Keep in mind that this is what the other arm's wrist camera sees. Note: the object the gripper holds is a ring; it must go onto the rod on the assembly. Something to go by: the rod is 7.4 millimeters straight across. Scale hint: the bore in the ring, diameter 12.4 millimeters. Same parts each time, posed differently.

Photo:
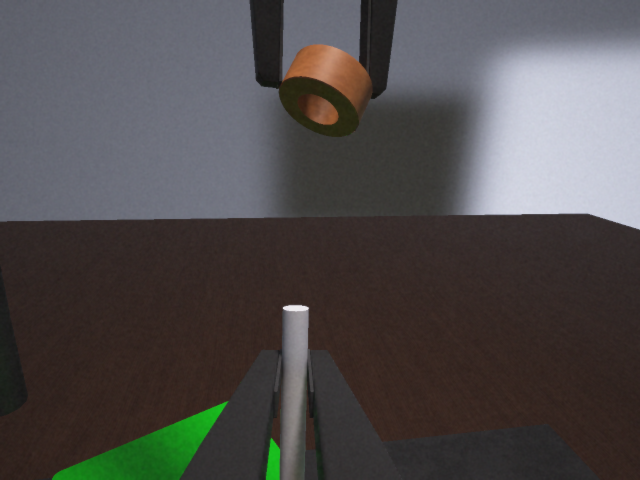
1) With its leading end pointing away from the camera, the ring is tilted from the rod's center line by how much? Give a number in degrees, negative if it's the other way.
-19
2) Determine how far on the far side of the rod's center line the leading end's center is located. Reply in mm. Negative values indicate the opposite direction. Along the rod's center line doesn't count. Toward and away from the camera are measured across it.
2
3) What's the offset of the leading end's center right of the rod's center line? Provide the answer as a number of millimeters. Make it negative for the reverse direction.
5
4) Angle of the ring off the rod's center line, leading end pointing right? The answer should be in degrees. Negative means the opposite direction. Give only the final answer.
-22
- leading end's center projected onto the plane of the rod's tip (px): (312, 307)

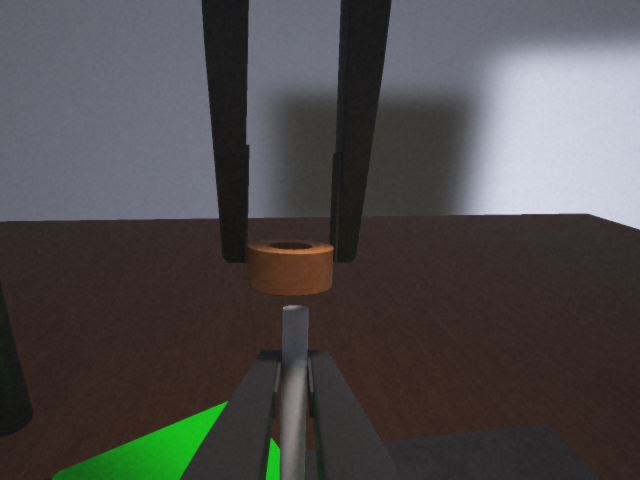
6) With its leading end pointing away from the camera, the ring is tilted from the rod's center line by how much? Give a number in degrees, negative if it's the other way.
5
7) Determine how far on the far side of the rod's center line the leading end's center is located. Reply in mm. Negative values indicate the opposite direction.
1
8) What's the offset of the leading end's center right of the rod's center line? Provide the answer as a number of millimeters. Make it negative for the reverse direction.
-2
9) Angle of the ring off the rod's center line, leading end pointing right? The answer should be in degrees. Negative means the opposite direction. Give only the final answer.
-1
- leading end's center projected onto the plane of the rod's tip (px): (288, 307)

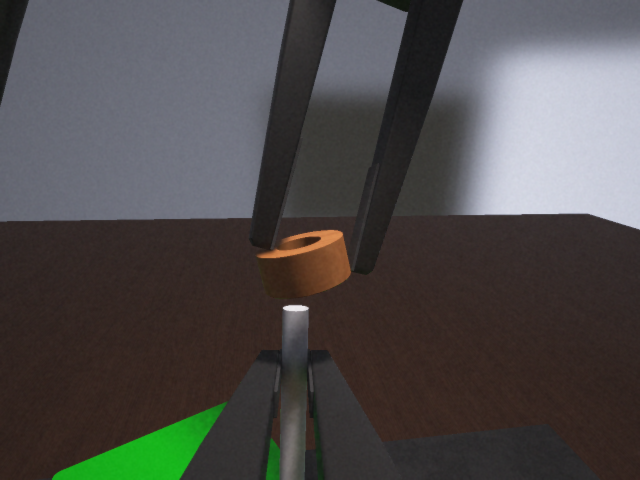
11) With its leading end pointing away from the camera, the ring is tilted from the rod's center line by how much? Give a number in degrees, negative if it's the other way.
9
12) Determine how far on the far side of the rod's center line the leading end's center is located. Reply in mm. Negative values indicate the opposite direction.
-2
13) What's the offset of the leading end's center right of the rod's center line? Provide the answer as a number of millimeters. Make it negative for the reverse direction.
3
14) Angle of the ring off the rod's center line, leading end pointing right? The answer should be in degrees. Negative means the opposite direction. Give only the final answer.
15
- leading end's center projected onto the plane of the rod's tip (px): (307, 310)

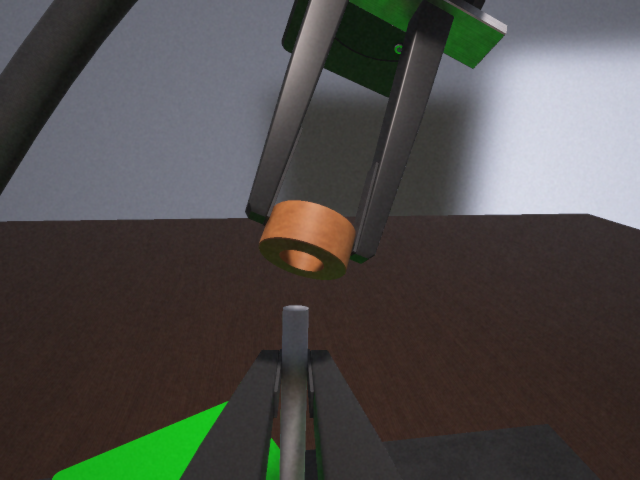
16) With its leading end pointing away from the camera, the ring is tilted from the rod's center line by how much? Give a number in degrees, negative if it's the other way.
-28
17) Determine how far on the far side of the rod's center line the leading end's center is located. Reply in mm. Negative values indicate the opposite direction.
-7
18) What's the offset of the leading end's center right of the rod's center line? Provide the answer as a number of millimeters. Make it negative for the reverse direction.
1
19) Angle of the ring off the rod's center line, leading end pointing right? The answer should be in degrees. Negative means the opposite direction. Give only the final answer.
-15
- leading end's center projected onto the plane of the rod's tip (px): (300, 313)

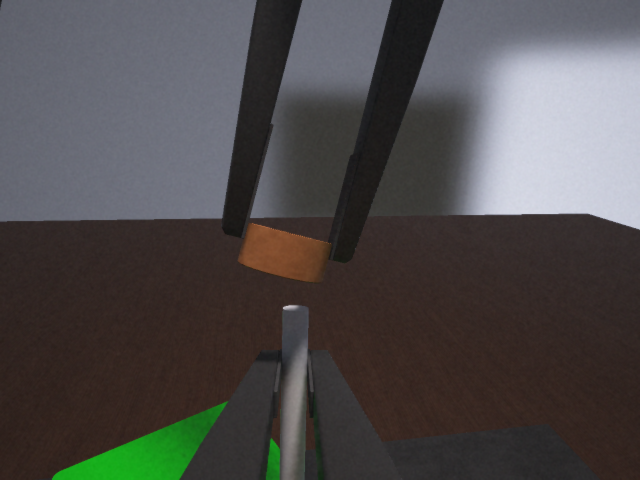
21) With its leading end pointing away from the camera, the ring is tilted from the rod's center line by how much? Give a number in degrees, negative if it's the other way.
-2
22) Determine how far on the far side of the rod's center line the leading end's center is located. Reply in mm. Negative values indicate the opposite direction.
-1
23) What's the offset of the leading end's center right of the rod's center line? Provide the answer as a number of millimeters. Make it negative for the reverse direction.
-5
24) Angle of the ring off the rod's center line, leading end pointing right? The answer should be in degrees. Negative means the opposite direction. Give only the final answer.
-13
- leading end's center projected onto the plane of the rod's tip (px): (279, 308)

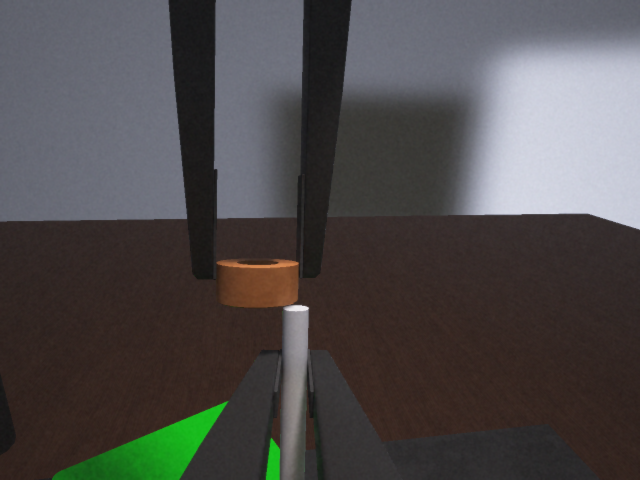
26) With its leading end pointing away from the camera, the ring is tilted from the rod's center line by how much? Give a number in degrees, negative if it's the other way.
0
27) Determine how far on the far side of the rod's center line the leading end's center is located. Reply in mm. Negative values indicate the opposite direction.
8
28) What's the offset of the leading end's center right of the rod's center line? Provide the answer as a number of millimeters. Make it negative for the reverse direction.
-11
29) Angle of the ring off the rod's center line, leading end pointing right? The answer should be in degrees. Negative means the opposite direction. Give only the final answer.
0
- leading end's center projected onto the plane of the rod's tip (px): (257, 302)

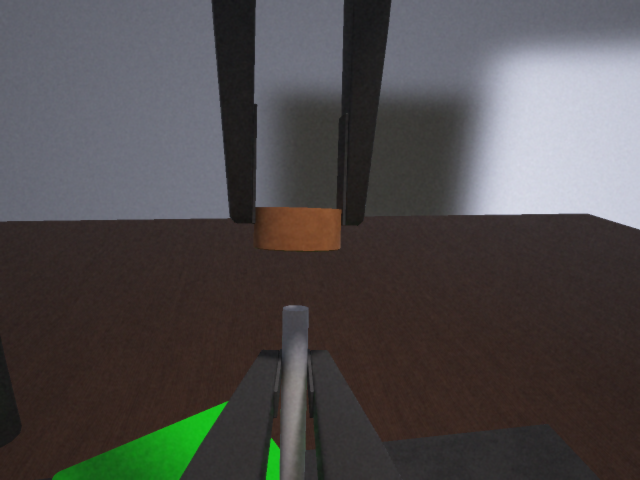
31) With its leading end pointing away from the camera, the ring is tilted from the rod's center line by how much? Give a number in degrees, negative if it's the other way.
0
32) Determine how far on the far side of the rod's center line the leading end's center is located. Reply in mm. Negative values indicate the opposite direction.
0
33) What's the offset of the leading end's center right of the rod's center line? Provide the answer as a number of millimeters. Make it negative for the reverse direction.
0
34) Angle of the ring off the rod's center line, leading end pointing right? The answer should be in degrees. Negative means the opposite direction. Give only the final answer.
0
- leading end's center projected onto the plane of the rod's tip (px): (295, 308)

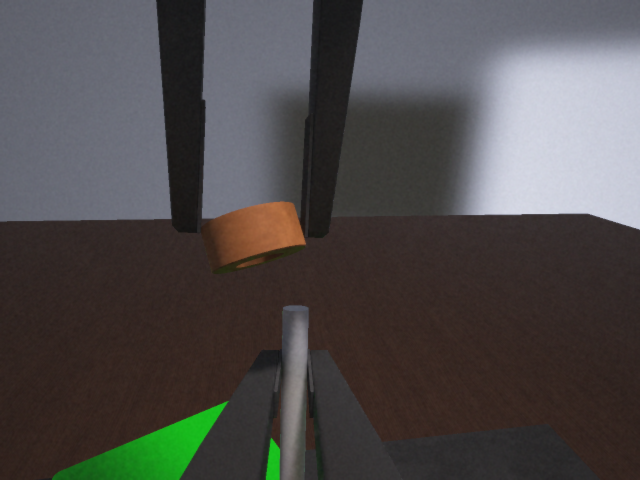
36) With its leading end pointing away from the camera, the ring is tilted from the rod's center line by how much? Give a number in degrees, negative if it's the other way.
-12
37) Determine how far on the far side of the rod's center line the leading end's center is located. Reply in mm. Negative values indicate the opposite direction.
-11
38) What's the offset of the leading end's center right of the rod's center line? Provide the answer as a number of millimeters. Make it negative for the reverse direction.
-10
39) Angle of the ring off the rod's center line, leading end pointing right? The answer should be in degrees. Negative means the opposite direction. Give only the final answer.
17
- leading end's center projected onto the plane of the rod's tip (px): (259, 318)
